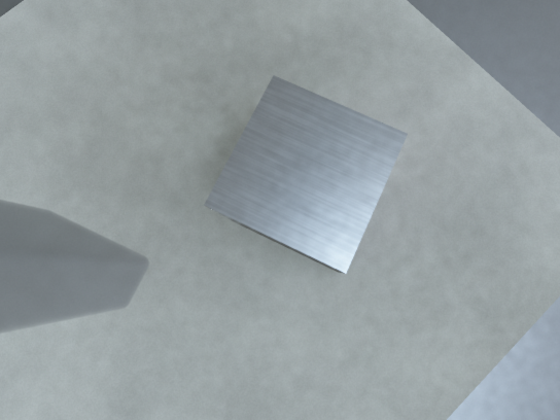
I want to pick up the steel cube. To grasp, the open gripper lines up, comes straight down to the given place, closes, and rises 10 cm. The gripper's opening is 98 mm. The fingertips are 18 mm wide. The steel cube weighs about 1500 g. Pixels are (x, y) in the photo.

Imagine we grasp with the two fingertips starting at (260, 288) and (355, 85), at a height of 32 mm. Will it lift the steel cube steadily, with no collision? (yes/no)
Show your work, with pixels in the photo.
Way in: clear.
The fingers overlap it by 25 mm from their tips.
Width at the pads: 57 mm
Once gripped, the pads press on it head-on.
Weight: about 1500 g
Center of mass: (309, 184), 1 mm horizontally from the middle of where it's gripped
The pads can hold that.
Answer: yes
